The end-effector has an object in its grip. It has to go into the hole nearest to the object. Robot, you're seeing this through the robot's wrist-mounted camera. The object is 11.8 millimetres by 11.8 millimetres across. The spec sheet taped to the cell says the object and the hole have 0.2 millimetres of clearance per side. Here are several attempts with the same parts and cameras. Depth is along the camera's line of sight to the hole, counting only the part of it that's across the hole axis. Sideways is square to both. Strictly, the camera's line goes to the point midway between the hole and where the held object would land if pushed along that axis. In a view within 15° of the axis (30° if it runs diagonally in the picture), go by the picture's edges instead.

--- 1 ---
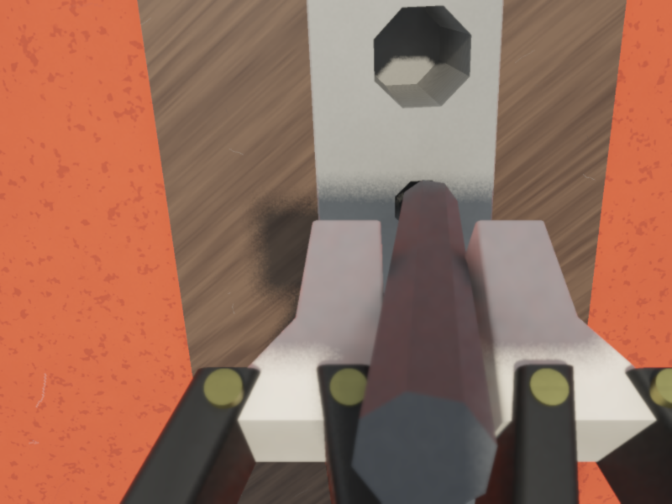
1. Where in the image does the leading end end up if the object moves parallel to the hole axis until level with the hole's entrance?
(424, 199)

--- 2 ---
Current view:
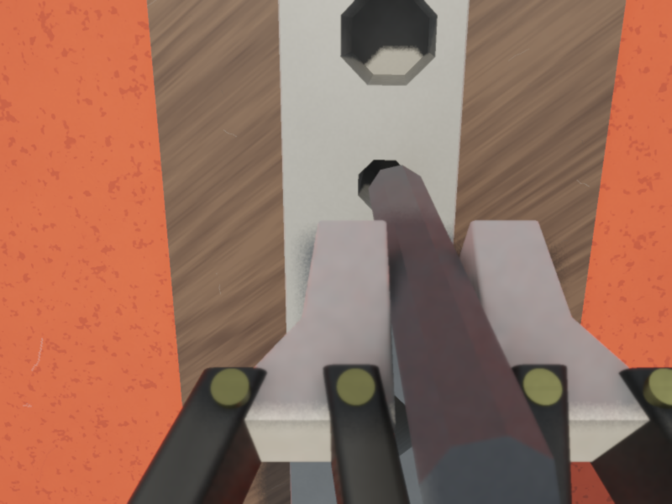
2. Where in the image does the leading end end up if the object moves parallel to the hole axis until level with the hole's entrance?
(396, 185)

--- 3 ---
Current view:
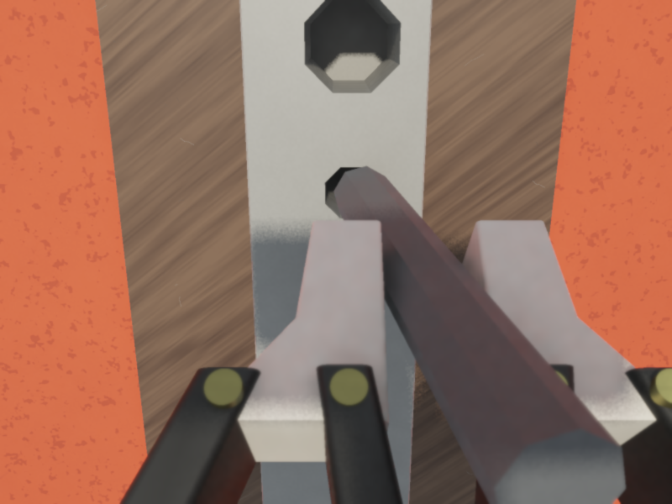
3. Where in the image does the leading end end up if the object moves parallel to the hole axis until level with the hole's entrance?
(360, 186)

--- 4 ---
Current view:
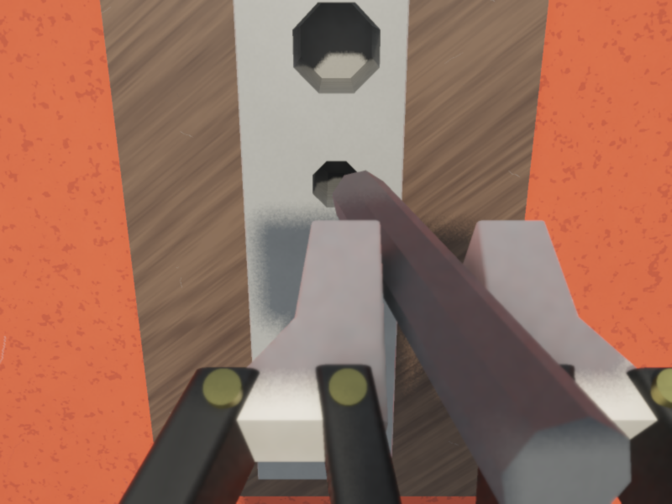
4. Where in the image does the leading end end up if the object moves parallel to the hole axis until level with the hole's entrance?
(356, 174)

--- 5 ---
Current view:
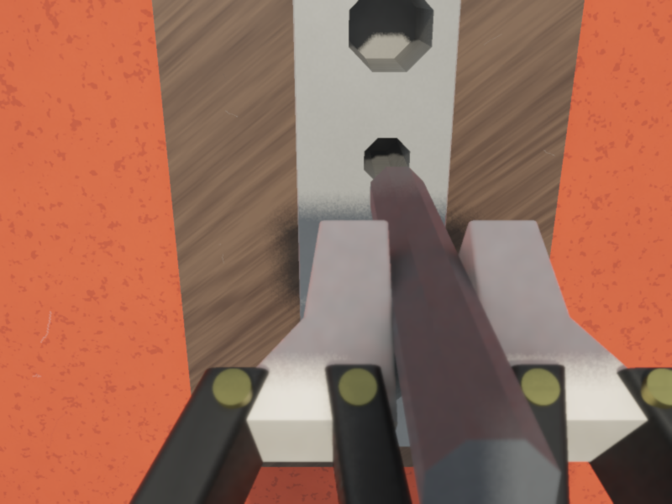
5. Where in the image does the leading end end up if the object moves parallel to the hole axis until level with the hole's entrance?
(386, 160)

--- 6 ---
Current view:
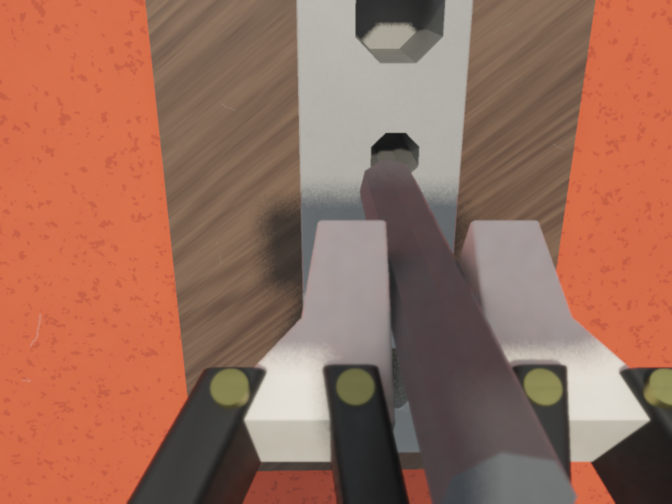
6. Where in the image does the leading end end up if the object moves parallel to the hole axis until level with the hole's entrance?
(380, 161)

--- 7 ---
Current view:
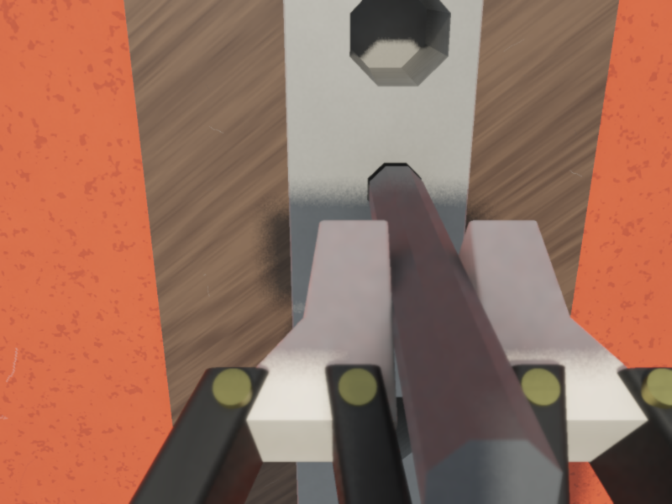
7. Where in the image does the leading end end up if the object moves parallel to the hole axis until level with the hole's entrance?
(394, 189)

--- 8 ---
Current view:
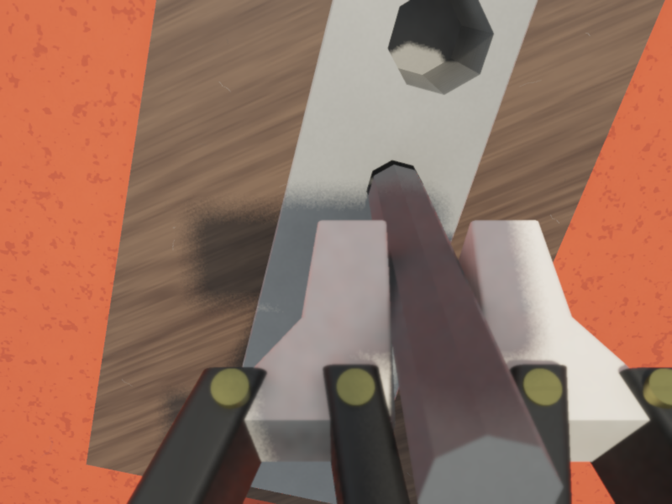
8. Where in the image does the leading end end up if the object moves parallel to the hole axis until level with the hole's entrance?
(395, 187)
